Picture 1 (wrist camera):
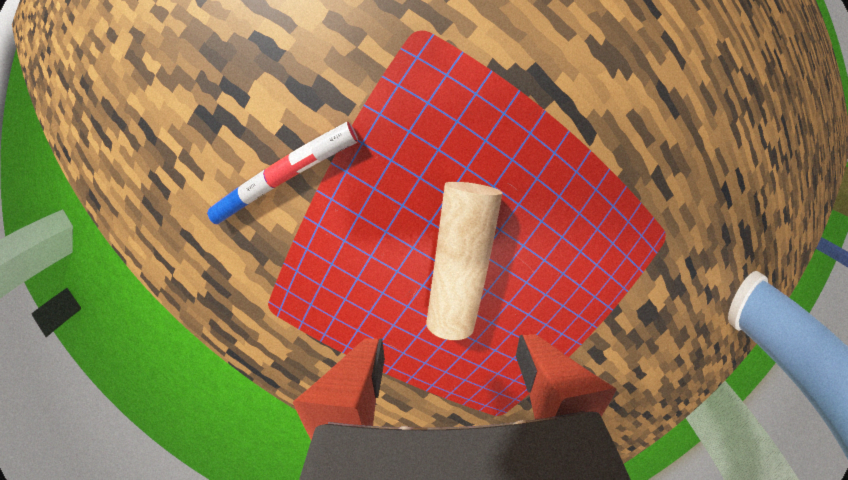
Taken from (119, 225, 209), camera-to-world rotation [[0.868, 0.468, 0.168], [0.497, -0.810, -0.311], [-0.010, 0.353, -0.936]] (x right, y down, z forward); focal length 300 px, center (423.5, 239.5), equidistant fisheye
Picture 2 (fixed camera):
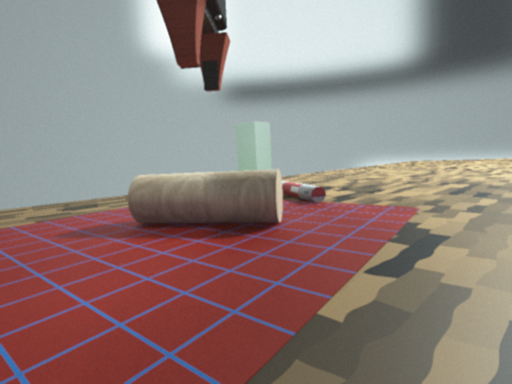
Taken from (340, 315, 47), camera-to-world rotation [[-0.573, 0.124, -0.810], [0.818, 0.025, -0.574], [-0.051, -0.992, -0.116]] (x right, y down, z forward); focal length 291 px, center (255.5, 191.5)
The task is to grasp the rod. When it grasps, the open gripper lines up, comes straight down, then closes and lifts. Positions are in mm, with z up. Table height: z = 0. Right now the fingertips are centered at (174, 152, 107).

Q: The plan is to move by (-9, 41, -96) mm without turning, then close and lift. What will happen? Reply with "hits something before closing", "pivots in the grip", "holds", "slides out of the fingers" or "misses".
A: holds

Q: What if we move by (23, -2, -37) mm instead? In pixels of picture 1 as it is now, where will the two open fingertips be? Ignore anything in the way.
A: (425, 324) and (528, 319)

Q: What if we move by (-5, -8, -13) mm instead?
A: (370, 339) and (493, 337)

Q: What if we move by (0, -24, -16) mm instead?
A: (368, 356) and (482, 355)

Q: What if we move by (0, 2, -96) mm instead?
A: (401, 259) and (484, 257)

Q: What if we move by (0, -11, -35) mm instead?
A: (383, 320) and (490, 318)

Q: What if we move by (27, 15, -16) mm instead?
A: (449, 329) and (563, 322)

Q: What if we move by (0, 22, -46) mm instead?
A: (412, 266) and (520, 264)

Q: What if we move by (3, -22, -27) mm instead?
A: (378, 344) and (486, 343)
